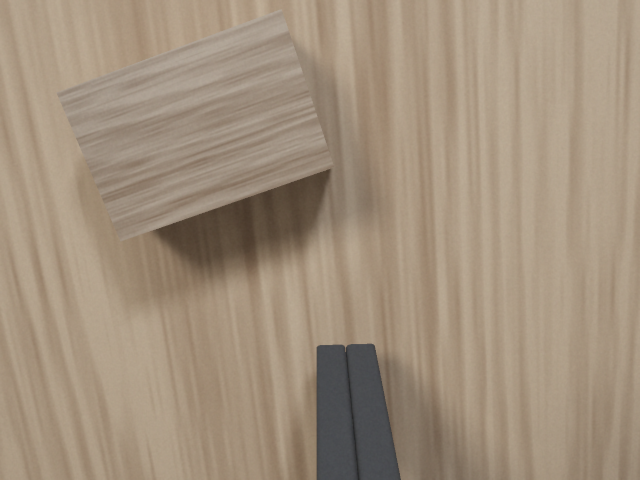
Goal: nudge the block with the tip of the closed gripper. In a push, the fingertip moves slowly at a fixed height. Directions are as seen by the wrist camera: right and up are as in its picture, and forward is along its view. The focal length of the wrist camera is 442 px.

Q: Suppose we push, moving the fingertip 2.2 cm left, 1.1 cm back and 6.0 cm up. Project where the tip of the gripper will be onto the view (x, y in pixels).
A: (259, 146)

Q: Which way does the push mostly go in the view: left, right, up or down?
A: up

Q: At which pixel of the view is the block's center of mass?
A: (207, 132)

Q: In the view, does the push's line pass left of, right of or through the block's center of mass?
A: Right of it

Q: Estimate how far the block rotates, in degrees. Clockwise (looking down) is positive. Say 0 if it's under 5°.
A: -25
